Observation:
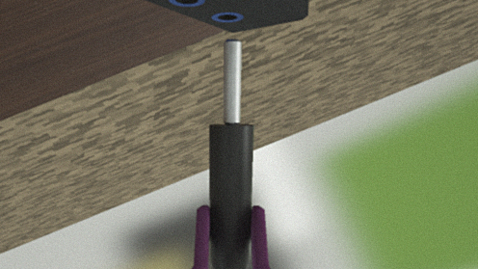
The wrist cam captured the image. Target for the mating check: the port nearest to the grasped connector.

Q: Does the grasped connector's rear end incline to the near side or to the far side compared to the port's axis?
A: Far side
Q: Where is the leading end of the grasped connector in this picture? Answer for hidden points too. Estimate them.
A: [232, 39]
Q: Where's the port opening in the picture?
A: [227, 17]
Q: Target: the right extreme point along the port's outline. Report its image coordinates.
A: [237, 17]
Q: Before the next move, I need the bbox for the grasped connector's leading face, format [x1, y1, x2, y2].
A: [226, 38, 238, 40]
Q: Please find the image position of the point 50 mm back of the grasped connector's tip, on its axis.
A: [229, 252]
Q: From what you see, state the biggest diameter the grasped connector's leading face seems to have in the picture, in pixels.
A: 13 px
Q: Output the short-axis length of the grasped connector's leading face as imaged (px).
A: 2 px
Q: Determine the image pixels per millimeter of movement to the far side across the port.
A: 1.4
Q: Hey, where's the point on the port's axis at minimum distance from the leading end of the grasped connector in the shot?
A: [227, 39]
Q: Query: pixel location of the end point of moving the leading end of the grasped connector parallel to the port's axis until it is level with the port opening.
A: [232, 17]
